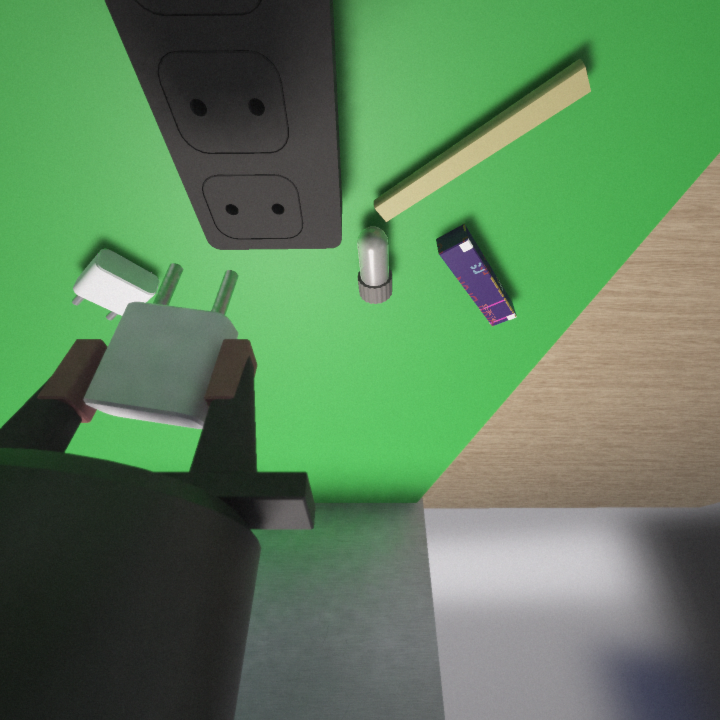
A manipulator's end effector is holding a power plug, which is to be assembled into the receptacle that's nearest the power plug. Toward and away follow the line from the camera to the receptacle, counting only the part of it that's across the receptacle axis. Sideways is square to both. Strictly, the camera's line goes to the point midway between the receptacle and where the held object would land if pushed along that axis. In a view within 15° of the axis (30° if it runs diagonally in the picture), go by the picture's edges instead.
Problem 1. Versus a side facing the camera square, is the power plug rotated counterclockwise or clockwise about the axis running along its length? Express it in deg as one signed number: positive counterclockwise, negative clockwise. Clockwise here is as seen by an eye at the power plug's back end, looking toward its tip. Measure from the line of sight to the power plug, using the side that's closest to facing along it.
32
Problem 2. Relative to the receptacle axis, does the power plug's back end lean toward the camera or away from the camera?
Away
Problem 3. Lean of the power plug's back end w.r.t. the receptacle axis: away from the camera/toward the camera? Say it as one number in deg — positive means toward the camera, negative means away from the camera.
-12
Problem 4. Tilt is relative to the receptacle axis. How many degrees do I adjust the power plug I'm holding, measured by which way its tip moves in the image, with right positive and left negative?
-5°
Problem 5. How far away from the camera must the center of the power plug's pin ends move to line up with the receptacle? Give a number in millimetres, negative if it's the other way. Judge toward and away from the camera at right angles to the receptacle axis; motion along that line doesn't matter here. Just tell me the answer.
4.5
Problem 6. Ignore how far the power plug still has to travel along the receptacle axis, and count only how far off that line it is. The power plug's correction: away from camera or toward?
Away from the camera.
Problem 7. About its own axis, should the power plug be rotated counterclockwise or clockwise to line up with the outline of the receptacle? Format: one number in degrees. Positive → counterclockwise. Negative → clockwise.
0
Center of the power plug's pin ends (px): x=204, y=269
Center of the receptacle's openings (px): x=255, y=209
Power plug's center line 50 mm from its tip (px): x=147, y=415
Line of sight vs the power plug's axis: 60°
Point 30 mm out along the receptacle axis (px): x=244, y=260
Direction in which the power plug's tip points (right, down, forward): [0.15, -0.91, 0.40]
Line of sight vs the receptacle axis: 38°
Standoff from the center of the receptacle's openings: 44.1 mm
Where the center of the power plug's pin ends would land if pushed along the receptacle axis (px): x=227, y=189
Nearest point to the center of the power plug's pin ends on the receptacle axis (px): x=238, y=288
